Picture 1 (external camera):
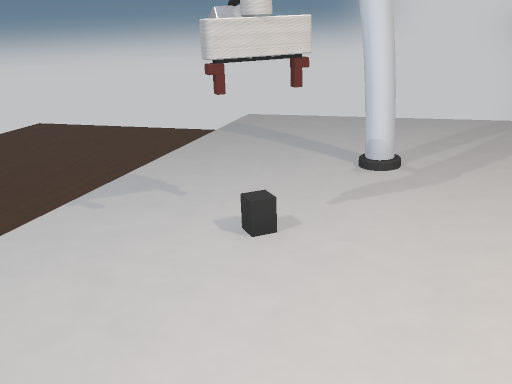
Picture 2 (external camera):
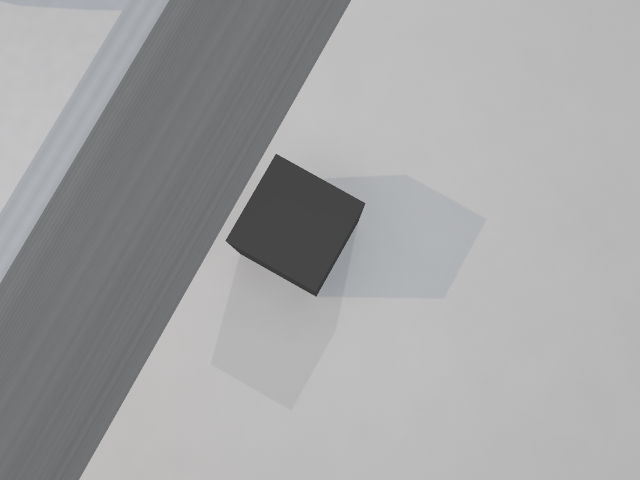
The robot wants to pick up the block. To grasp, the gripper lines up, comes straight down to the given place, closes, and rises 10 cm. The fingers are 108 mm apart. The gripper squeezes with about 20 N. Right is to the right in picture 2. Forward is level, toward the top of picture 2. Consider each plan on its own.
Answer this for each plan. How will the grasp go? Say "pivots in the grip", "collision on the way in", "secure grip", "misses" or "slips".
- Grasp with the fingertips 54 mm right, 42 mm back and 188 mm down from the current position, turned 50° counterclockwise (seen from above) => collision on the way in
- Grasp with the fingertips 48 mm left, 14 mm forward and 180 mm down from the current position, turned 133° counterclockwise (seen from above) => collision on the way in
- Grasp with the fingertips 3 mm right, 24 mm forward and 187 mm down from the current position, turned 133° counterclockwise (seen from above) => slips
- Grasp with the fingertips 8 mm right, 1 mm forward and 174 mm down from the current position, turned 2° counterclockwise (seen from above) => secure grip
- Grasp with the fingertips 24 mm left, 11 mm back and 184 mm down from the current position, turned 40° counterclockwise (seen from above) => slips
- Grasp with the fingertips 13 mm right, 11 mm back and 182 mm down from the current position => secure grip
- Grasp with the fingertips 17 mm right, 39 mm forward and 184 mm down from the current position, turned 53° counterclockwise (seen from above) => slips
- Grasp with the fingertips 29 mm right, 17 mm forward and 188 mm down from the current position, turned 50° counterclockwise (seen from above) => slips
